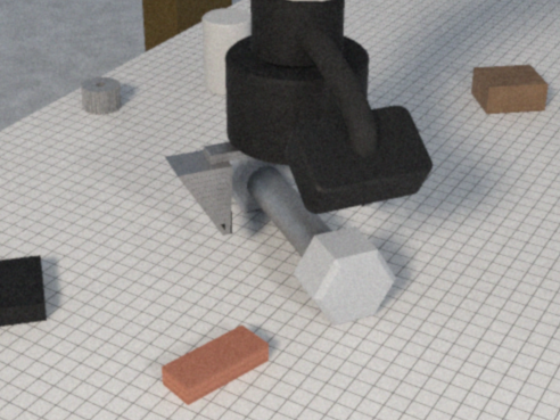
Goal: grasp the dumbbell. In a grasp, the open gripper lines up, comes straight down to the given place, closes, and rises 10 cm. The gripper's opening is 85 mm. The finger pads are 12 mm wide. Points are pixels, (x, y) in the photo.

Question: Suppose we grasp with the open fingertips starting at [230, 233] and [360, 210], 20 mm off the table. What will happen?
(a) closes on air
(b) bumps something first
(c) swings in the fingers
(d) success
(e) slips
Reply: d
